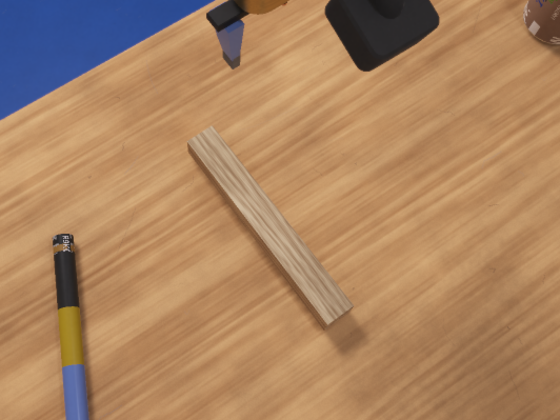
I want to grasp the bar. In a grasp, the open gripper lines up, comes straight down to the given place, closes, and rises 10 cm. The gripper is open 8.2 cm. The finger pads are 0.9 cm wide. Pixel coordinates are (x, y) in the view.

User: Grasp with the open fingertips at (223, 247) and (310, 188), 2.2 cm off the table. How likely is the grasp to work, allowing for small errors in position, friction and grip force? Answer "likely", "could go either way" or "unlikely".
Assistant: could go either way
